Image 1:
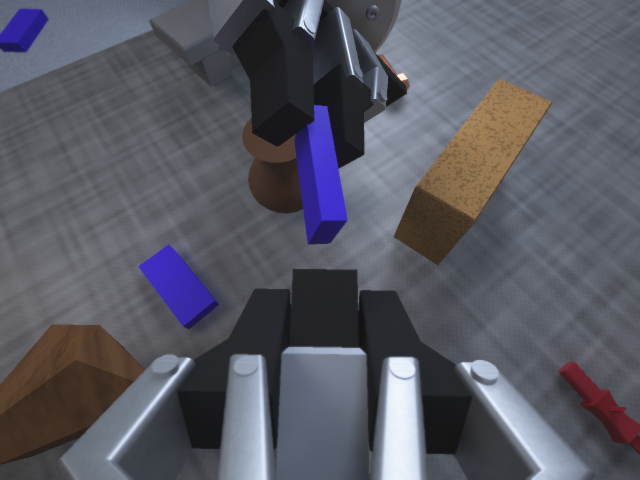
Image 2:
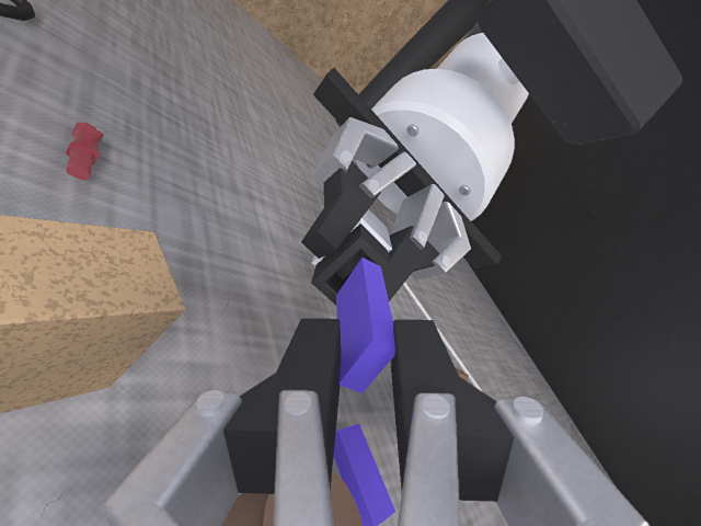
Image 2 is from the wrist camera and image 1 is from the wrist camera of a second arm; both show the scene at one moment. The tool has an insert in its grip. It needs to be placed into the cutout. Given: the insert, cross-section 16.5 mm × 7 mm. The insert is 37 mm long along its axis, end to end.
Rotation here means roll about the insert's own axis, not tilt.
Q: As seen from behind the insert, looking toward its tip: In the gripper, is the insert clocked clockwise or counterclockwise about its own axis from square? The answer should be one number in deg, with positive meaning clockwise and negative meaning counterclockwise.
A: 31
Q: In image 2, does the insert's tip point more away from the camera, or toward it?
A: Away
